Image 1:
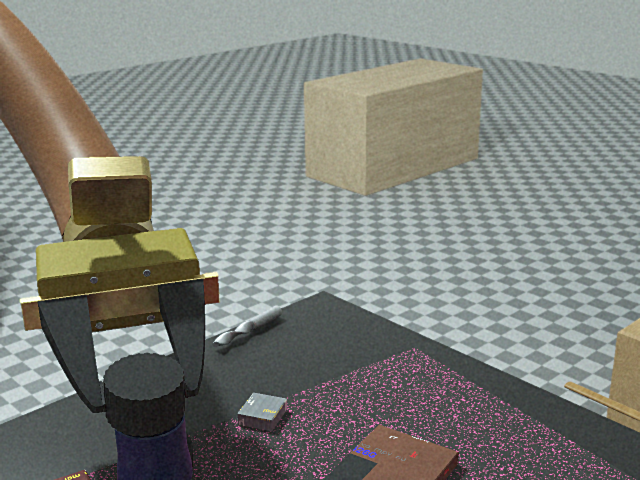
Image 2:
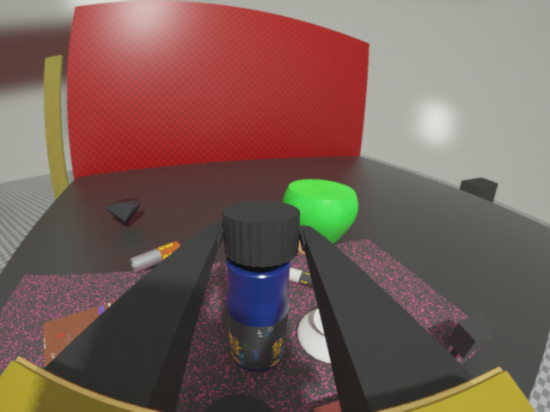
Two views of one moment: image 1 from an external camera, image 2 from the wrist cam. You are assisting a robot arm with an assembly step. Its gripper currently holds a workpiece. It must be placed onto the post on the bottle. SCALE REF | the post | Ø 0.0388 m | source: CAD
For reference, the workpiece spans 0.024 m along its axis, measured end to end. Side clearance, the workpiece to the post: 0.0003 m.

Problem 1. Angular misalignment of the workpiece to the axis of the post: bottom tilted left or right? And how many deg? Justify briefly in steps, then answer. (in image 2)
Bottom at (261, 249)
20 mm back along its center line: (261, 216)
If it were straight, that would be at (262, 218)
The difference has a component of 1.4 px left
At about 1.81 px/mm, that's 1.4 / 1.81 = 0.8 mm
Its rear end leans asin(0.8 / 20) = 2° that way, so its bottom points right
So: 2° right
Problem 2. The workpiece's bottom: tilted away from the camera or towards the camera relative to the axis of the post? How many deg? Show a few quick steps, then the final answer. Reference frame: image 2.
If it were straight, the workpiece would be seen about 59° from end-on
It's seen about 65° from end-on
Its rear end leans 65 - 59 = 6° away from the camera, so its bottom points towards the camera
So: 6° towards
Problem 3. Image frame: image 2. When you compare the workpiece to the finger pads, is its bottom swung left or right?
right
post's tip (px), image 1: (149, 418)
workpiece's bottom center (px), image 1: (145, 410)
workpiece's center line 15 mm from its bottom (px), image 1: (144, 388)
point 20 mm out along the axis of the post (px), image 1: (146, 387)
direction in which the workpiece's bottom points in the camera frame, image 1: [-0.06, 0.89, 0.46]
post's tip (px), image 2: (258, 256)
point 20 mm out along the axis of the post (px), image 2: (259, 226)
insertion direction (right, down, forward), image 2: [-0.06, 0.93, 0.35]
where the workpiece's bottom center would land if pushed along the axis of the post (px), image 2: (261, 256)
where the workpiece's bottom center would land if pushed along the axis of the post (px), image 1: (146, 418)
